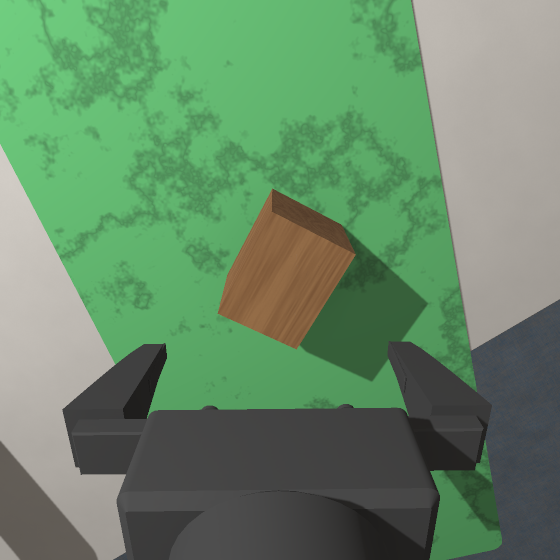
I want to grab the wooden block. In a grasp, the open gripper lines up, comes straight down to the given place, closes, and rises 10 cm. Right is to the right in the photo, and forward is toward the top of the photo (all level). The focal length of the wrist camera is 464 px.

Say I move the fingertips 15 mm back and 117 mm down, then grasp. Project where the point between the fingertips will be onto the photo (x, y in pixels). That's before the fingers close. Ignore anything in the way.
[276, 269]

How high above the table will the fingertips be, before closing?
37 mm

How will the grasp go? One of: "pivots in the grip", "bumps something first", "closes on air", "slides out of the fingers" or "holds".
holds
